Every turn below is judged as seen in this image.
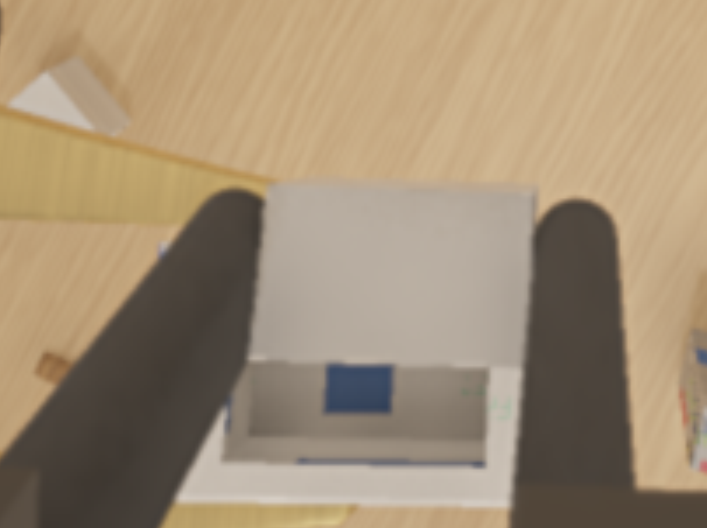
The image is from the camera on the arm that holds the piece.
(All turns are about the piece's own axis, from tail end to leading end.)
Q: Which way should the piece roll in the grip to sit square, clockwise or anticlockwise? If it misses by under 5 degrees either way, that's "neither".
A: neither
